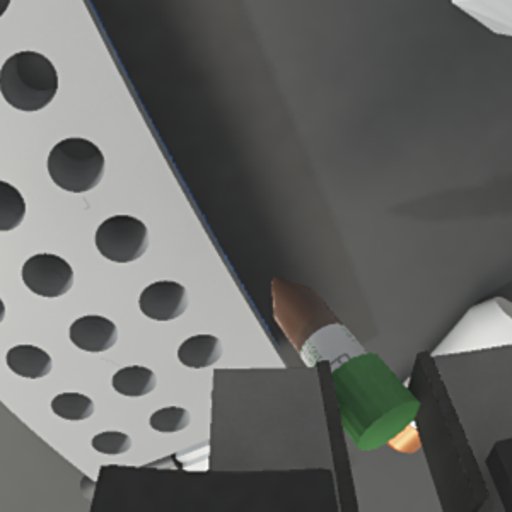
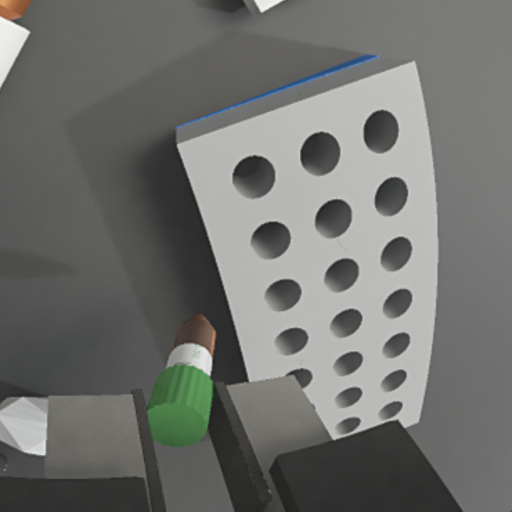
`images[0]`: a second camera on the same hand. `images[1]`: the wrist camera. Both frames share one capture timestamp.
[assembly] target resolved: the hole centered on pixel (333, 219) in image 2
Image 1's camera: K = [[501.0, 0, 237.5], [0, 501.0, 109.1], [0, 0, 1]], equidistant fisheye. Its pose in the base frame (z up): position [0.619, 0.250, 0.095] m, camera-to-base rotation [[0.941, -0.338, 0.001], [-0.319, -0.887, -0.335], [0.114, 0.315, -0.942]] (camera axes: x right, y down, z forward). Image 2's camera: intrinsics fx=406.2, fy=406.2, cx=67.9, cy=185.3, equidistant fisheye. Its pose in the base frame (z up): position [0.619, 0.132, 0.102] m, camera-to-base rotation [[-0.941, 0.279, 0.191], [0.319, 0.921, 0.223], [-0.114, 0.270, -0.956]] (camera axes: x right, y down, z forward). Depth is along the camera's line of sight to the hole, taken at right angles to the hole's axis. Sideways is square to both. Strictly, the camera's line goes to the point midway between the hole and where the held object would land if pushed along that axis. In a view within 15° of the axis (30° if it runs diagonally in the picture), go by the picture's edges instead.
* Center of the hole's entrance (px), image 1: (134, 381)
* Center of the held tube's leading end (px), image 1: (276, 280)
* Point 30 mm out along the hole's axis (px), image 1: (152, 498)
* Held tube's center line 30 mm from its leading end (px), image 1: (366, 397)
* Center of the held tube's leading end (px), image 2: (199, 317)
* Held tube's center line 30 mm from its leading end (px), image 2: (180, 401)
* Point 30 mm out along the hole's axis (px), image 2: (388, 291)
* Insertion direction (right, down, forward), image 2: [0.25, -0.32, 0.91]
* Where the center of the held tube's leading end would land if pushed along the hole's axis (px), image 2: (199, 305)
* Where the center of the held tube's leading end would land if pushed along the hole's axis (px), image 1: (268, 267)
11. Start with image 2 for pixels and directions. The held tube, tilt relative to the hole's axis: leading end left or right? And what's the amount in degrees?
Right, 4 degrees
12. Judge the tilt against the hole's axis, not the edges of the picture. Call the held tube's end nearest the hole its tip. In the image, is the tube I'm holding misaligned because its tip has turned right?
Yes
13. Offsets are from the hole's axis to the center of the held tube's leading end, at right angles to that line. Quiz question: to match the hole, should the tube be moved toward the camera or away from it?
Toward it
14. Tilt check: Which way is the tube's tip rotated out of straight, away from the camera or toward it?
The tip is rotated 9° away from the camera.
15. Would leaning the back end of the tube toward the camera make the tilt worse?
Yes
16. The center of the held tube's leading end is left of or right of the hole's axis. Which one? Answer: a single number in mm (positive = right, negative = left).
-37
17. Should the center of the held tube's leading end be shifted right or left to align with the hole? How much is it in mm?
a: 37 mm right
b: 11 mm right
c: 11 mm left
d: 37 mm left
a
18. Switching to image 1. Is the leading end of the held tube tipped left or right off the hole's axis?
Left
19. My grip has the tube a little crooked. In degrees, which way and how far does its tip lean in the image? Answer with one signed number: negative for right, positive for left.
7°
